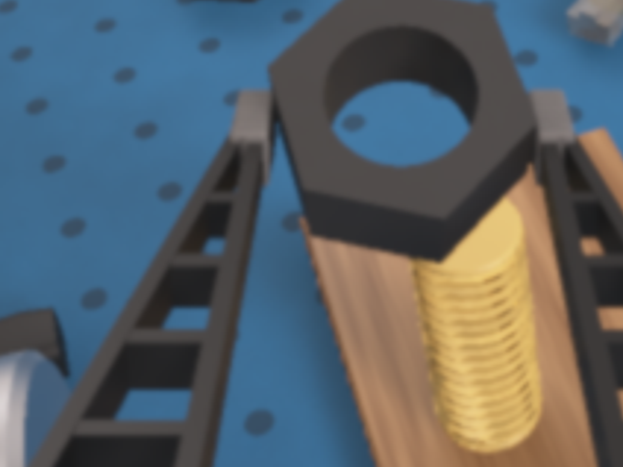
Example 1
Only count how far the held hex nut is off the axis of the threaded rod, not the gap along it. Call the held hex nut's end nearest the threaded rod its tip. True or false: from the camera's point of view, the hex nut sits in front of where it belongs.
True

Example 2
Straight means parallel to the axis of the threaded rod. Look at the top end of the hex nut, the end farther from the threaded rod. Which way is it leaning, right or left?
Right

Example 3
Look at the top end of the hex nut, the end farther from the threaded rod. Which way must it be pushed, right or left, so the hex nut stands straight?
Left

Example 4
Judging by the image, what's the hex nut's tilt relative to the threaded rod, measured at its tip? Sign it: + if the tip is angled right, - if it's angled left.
-5°

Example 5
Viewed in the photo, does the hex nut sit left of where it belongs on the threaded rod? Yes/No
Yes

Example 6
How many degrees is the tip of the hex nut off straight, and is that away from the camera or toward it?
21°, away from the camera
